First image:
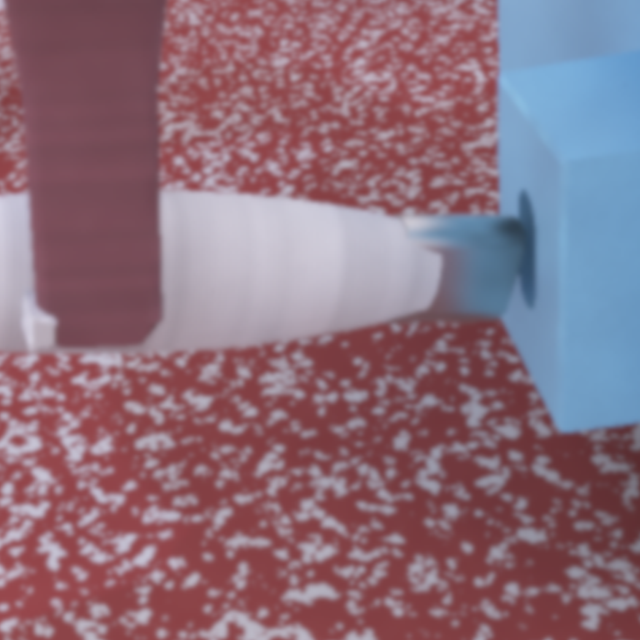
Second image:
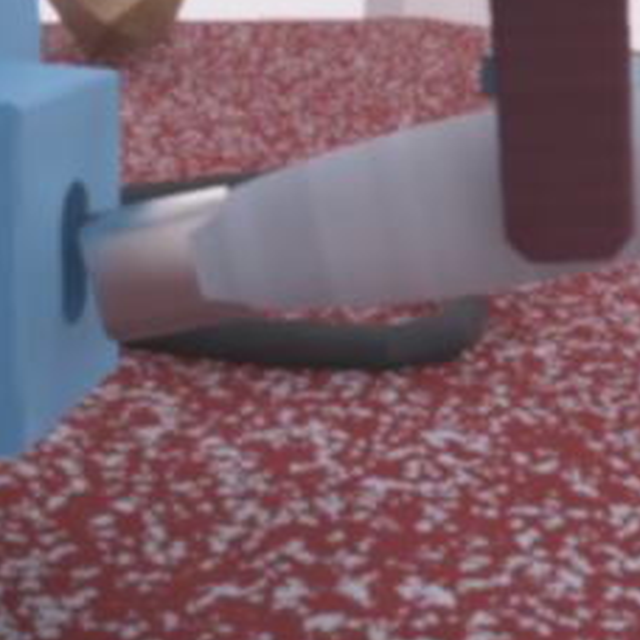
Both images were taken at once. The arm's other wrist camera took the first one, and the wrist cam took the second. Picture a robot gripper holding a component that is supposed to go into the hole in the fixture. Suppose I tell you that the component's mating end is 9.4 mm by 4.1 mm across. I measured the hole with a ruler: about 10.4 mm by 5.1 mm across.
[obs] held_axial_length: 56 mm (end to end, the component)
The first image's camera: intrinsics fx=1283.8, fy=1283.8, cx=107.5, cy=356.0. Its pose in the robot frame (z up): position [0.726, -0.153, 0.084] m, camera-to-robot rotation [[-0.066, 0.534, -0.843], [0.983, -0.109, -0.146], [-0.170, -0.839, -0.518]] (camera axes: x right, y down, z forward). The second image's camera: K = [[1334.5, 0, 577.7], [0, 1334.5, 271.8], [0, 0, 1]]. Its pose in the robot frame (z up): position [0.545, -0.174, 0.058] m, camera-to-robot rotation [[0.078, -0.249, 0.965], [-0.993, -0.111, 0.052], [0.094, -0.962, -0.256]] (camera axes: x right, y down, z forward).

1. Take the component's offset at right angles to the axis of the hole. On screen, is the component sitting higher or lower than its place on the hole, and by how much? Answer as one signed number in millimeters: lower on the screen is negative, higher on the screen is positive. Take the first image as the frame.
-1.2 mm
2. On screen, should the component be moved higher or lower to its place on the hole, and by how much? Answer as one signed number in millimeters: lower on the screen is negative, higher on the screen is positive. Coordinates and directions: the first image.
+1.2 mm
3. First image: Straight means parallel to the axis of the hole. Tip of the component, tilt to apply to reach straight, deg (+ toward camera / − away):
17°
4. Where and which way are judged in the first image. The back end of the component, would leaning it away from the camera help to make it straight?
Yes
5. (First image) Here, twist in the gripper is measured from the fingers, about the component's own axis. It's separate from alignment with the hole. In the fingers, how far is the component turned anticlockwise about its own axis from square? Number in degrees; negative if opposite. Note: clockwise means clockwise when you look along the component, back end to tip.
-9
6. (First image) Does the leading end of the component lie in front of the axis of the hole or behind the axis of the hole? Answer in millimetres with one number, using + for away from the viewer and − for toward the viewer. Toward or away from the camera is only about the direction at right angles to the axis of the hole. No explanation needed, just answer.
+1.2
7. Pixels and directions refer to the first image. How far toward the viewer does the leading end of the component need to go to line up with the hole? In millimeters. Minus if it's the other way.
+1.2
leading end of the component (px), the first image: (505, 268)
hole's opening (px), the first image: (526, 250)
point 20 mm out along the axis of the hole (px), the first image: (278, 287)
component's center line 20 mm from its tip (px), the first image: (271, 271)
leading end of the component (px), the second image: (95, 279)
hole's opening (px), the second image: (75, 253)
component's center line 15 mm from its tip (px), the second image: (310, 237)
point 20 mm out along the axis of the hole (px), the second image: (360, 280)
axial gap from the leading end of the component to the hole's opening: 1.6 mm
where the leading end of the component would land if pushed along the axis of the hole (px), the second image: (72, 277)
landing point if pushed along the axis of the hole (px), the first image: (525, 265)
